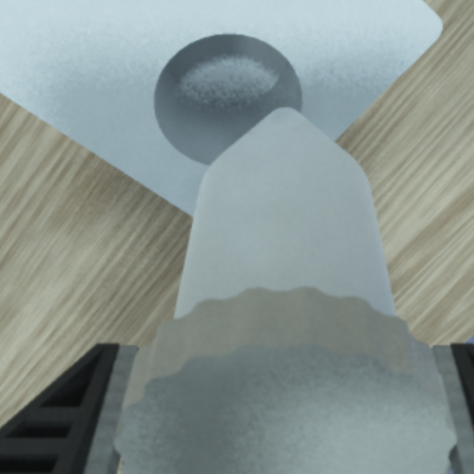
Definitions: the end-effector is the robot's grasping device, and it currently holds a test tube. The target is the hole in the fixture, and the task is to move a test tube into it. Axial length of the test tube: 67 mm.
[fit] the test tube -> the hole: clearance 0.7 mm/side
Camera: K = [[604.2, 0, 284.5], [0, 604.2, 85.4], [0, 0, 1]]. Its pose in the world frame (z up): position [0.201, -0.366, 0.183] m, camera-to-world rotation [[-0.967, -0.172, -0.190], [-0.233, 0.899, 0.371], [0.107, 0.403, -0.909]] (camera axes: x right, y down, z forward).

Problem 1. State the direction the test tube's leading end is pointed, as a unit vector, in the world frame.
[-0.08, -0.10, -0.99]
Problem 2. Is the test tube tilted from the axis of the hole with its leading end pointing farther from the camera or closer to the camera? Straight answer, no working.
Closer
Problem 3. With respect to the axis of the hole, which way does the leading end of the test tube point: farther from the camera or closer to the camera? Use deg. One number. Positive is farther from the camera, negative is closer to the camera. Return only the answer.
-4
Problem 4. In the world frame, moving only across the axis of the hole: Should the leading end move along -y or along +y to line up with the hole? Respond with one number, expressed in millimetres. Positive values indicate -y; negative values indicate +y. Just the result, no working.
1
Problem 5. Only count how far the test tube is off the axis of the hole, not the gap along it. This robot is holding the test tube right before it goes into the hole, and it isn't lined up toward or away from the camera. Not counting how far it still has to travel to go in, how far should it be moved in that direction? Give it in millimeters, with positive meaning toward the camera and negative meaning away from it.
+5 mm
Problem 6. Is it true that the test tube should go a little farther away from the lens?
No
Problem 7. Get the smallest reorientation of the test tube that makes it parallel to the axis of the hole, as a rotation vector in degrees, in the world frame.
[6, -5, 0]
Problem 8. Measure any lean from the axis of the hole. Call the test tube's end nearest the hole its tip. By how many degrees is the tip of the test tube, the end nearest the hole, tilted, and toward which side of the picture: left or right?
7° to the right
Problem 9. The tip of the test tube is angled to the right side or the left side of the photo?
It is angled to the right side.
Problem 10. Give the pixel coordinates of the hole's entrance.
(229, 103)
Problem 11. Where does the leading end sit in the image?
(285, 122)
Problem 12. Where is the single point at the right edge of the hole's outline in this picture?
(302, 93)
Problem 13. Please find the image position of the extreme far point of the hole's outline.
(239, 166)
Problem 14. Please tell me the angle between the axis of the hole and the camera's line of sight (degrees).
25
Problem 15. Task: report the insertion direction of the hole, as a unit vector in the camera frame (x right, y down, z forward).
[-0.11, -0.40, 0.91]
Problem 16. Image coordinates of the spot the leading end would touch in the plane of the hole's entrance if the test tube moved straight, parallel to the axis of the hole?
(283, 115)
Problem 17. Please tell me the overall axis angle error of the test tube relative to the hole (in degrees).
8
